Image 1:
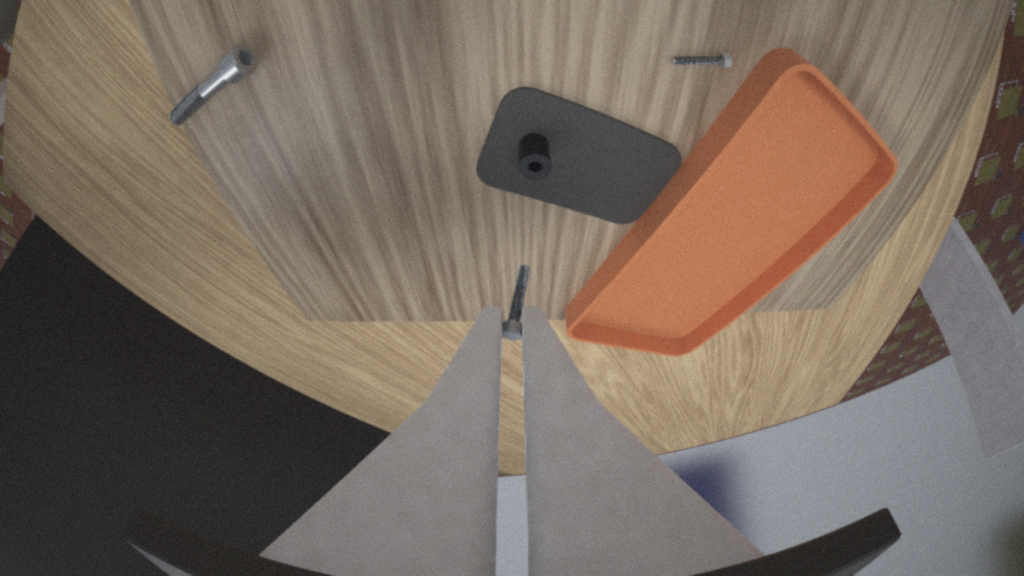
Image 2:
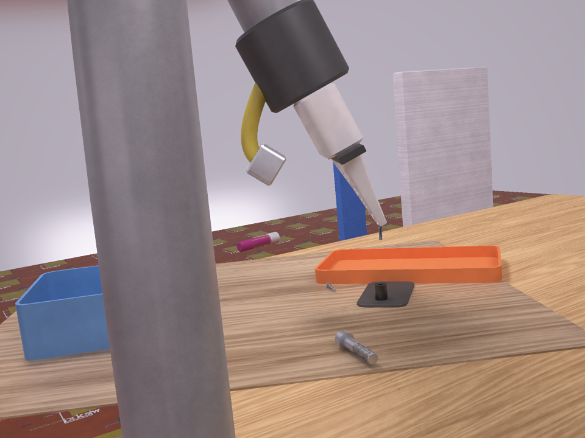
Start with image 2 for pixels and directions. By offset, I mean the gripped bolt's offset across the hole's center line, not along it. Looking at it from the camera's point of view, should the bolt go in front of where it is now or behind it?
behind

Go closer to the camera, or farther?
Farther.

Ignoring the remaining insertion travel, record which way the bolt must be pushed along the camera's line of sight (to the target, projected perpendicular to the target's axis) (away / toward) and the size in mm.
Away, 3.9 mm

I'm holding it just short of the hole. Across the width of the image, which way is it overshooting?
To the right.

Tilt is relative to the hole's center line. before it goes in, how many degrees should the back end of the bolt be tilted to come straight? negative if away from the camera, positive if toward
-10°

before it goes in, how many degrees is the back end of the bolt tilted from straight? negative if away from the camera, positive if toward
+10°
